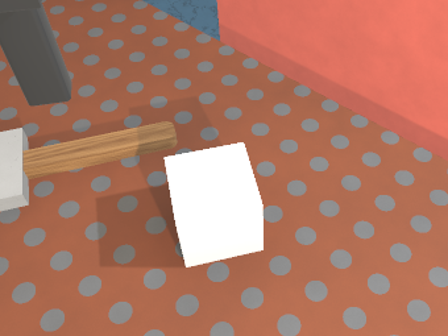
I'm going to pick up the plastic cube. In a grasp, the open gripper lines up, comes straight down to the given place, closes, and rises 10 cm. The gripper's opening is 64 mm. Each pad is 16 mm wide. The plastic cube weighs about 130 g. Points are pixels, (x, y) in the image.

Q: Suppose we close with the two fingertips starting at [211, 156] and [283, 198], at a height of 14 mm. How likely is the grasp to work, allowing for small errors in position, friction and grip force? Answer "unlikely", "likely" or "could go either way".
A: unlikely
